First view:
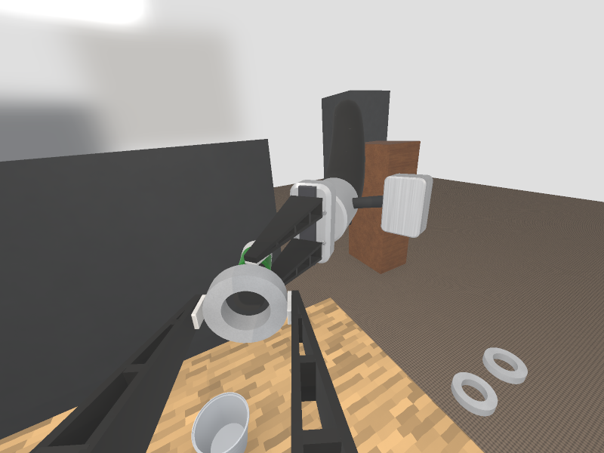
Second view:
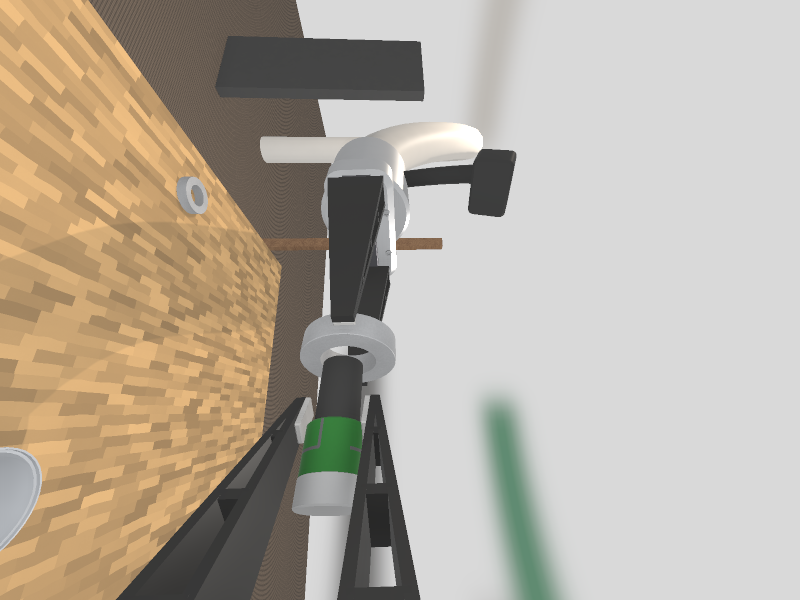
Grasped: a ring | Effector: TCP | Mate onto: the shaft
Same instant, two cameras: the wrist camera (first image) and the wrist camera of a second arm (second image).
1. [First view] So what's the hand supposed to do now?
It's lined up and straight, so guide it straight on.
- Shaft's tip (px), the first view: x=249, y=298
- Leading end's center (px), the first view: x=248, y=297
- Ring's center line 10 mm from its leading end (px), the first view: x=246, y=309
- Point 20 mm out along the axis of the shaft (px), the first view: x=244, y=323
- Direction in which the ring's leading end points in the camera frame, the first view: [-0.09, -0.36, 0.93]
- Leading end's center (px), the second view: x=348, y=361
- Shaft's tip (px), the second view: x=343, y=365
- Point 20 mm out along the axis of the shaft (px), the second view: x=347, y=331
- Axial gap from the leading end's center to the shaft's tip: 2.2 mm
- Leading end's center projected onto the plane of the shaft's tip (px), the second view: x=348, y=365
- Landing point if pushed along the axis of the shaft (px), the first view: x=249, y=295
